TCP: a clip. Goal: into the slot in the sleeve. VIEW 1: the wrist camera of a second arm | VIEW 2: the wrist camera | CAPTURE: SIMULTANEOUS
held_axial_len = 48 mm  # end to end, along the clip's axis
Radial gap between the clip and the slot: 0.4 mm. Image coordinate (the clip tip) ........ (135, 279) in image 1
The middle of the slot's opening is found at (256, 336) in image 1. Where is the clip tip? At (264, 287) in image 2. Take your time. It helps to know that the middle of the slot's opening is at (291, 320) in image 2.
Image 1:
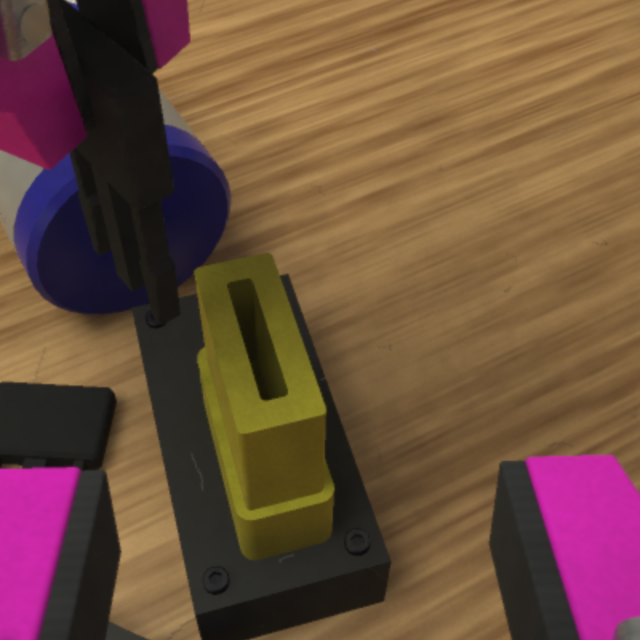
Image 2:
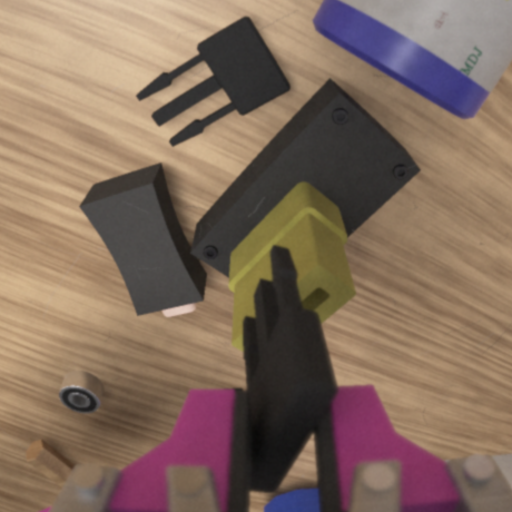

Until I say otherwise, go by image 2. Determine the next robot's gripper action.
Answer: Swing the clip's back end 3° left and 3° away from the camera, pivoting on its tip. Turn it 21° clockwise, as seen from its back end. Shift the clip 6.5 mm right and 20.3 mm away from the camera. Then push it straight in.
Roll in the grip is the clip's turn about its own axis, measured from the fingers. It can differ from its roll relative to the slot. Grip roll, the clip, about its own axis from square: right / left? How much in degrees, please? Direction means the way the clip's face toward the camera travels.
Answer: right, 21°
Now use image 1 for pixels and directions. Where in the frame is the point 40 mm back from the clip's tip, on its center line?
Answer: (93, 87)
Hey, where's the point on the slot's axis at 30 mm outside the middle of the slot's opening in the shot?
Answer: (248, 222)
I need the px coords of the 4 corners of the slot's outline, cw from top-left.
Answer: (225, 283), (251, 277), (289, 395), (261, 402)
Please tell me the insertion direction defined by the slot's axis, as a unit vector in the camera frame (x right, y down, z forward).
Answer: [0.01, 0.64, 0.77]
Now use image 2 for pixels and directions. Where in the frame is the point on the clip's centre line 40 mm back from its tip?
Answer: (281, 412)
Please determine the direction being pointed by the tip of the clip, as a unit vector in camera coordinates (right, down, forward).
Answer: [-0.09, -0.56, 0.82]
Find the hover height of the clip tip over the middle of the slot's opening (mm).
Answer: 10.6 mm
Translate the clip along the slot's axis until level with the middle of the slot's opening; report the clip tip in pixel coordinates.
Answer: (264, 263)
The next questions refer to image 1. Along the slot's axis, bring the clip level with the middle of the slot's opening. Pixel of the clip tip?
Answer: (143, 316)
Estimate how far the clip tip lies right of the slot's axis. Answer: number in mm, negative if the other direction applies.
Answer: -19.7
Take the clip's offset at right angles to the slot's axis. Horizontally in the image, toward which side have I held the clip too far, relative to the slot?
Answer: The left.
